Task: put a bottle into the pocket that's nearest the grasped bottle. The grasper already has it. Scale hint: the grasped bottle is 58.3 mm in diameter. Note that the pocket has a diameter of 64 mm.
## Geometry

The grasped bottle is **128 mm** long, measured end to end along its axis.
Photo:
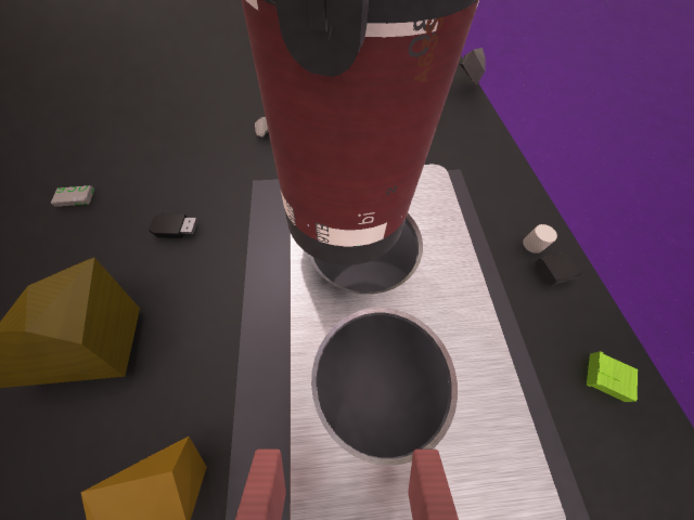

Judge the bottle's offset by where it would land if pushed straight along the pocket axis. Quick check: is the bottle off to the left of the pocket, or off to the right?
It's off to the left.

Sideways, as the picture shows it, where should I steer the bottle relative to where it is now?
Further right

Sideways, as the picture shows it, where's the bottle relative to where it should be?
Too far left

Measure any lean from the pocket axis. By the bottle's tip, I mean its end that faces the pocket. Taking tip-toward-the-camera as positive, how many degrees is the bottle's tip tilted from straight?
3.5 degrees

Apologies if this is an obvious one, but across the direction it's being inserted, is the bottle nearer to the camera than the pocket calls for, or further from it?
nearer

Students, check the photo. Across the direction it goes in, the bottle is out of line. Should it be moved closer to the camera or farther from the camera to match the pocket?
Farther

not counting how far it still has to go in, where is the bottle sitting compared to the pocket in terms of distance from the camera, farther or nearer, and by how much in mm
nearer, 3 mm
